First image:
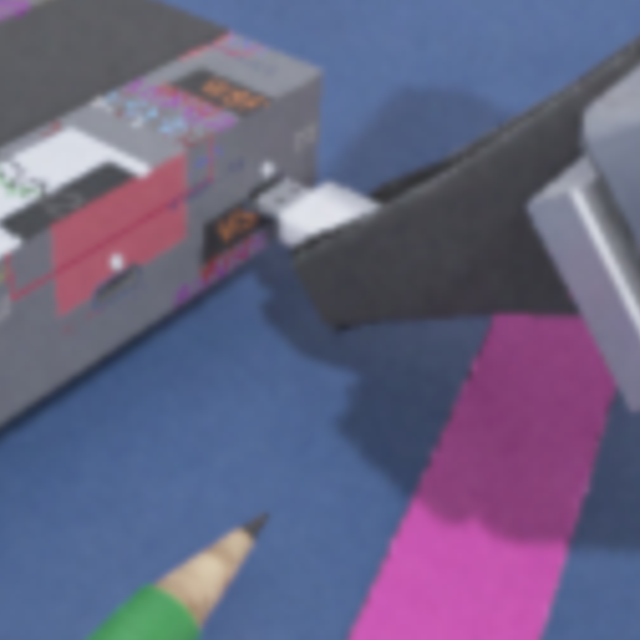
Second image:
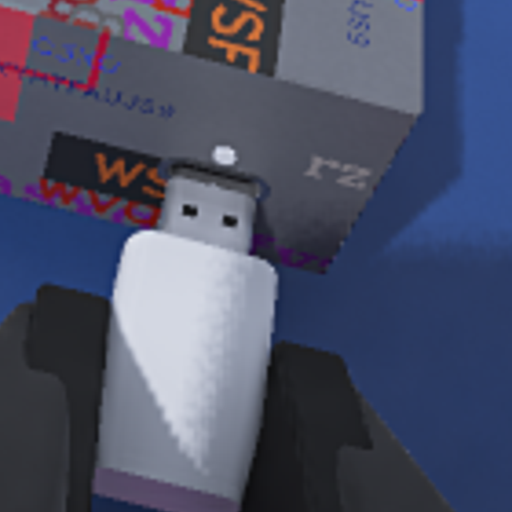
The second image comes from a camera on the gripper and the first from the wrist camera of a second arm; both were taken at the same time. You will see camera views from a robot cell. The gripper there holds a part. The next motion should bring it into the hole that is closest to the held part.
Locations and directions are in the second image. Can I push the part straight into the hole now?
Yes. It's lined up and straight, so slide it straight in.
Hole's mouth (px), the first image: (265, 192)
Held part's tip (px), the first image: (271, 194)
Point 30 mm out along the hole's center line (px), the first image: (420, 264)
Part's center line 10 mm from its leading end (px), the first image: (320, 218)
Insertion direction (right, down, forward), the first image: [-0.80, -0.34, 0.49]
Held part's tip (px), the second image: (212, 191)
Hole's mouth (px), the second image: (213, 180)
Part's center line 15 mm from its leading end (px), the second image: (184, 350)
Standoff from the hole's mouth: 1.2 mm
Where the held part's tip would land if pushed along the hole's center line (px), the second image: (213, 180)
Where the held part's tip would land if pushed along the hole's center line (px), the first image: (265, 191)
